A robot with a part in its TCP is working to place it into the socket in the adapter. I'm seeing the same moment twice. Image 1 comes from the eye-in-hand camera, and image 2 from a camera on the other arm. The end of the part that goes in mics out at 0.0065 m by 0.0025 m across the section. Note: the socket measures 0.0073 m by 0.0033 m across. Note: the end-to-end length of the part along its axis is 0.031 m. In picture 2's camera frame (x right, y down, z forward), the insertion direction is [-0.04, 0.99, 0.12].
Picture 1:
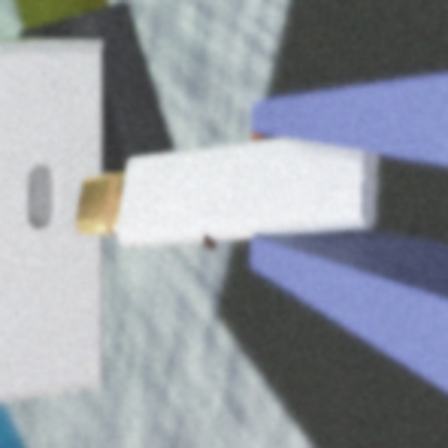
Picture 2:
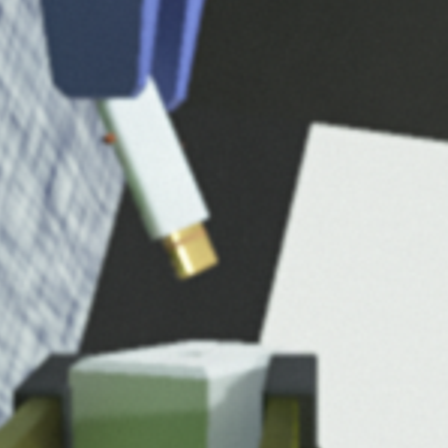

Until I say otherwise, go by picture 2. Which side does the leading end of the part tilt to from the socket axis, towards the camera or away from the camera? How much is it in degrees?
2° away
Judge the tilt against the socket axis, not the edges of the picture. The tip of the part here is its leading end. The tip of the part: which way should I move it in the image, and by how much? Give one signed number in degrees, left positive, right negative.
24°
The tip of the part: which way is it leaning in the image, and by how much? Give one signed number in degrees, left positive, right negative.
-24°
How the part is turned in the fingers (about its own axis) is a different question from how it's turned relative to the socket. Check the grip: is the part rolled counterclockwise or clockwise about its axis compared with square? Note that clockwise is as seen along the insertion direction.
Clockwise
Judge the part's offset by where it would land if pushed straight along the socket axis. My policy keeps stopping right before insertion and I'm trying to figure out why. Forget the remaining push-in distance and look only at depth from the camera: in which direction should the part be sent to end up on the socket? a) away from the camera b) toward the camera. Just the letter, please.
a
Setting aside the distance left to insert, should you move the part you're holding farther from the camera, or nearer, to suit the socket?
Farther
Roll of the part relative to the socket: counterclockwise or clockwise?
Clockwise
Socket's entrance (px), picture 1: (41, 197)
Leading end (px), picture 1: (84, 206)
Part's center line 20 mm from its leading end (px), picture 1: (254, 188)
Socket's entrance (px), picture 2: (189, 353)
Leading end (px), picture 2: (198, 270)
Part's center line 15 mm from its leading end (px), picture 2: (153, 163)
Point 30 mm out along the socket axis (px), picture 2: (195, 126)
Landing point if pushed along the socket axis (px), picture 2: (195, 354)
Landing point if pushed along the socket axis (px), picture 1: (33, 191)
